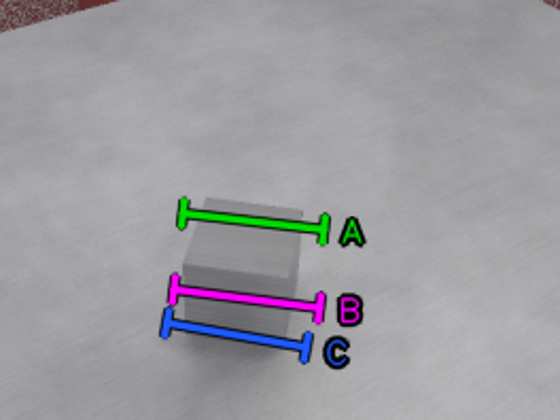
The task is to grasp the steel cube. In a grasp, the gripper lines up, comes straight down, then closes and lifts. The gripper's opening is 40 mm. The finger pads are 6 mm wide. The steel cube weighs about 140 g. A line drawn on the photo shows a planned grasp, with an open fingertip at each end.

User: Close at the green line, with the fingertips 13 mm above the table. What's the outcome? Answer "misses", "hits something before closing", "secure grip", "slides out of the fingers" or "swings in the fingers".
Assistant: misses
